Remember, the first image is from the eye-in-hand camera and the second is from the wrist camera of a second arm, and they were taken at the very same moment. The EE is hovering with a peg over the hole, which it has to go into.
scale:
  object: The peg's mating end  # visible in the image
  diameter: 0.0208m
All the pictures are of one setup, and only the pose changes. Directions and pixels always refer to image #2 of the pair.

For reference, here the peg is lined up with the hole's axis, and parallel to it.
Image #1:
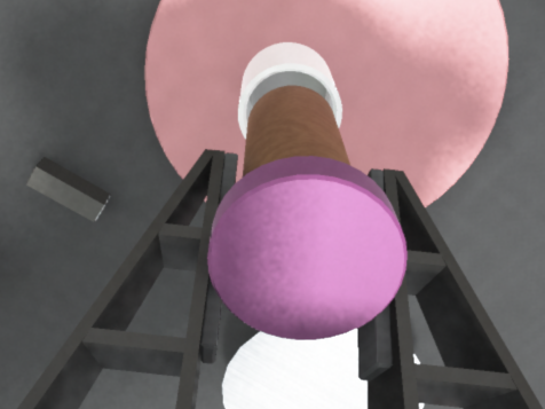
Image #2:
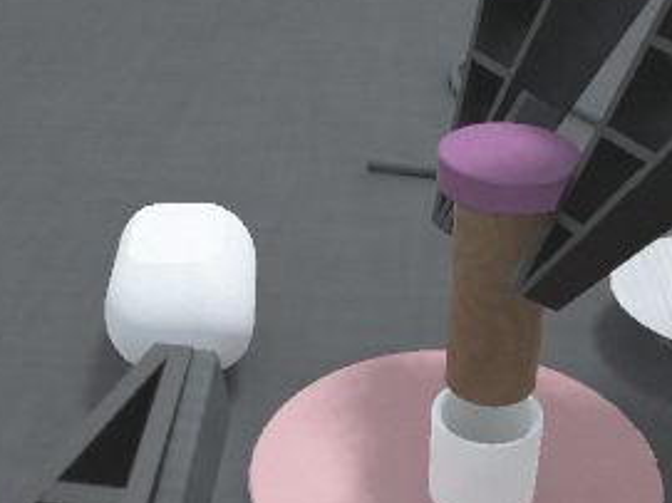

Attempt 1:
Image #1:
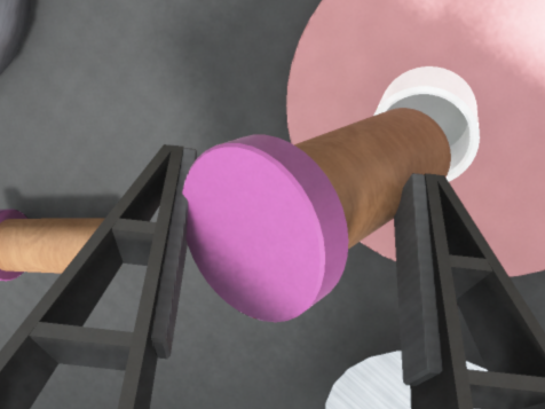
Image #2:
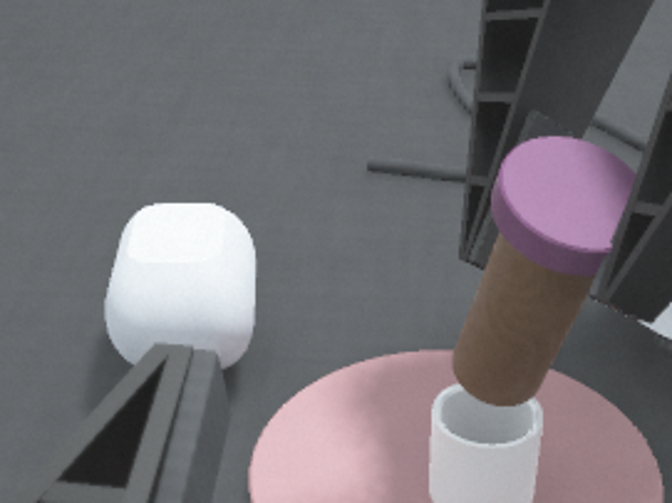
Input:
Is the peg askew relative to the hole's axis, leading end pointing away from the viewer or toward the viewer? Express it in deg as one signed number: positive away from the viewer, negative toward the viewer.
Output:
18

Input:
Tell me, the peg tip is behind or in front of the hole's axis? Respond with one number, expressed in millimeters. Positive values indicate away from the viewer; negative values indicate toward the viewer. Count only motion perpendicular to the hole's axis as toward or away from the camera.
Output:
-2.8
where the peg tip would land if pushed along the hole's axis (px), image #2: (492,420)
